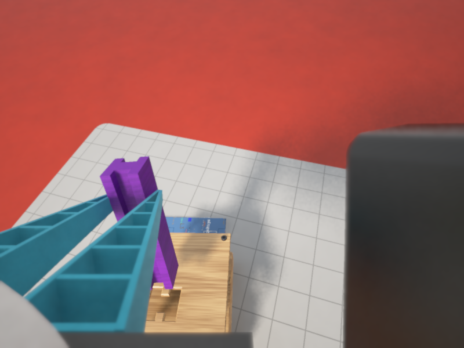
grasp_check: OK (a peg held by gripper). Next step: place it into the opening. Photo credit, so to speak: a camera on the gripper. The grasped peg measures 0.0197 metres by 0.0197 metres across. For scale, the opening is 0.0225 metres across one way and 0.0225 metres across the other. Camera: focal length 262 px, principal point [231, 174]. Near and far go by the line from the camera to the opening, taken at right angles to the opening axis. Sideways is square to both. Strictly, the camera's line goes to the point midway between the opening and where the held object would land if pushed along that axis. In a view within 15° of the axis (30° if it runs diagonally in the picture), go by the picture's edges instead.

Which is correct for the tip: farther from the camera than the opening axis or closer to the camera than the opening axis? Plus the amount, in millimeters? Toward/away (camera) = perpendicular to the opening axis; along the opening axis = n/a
8 mm farther
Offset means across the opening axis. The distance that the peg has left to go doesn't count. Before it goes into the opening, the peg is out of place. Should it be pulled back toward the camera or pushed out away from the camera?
Pulled back
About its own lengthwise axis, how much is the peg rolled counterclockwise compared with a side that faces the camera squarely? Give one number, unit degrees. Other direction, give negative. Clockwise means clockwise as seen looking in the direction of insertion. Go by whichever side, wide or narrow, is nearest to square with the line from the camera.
-28
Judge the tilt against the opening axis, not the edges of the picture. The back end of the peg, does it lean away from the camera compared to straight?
Yes
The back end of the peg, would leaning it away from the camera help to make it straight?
No
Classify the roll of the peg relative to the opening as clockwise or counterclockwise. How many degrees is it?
2° counterclockwise
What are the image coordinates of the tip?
[162, 277]
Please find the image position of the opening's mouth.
[162, 303]
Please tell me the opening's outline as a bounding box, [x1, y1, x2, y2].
[143, 287, 180, 320]
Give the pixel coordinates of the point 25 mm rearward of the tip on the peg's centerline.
[153, 251]
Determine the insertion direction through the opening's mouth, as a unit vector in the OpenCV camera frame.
[0.04, 0.75, 0.66]
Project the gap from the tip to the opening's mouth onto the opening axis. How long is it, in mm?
17 mm
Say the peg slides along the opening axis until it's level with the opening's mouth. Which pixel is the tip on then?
[167, 288]
